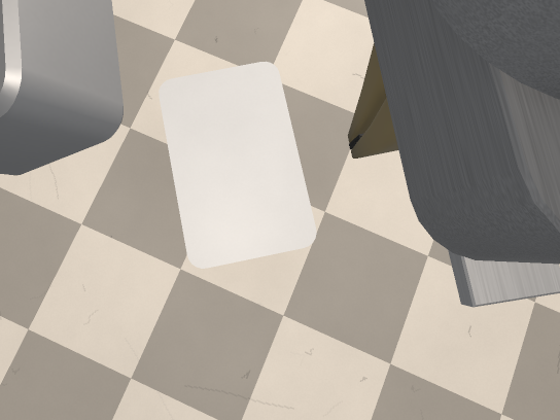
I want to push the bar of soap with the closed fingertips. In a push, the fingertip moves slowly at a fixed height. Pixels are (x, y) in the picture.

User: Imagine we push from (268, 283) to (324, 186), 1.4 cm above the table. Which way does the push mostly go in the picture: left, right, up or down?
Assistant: up

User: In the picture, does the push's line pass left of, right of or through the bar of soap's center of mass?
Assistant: Right of it

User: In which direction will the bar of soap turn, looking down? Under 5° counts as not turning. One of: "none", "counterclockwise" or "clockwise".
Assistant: counterclockwise
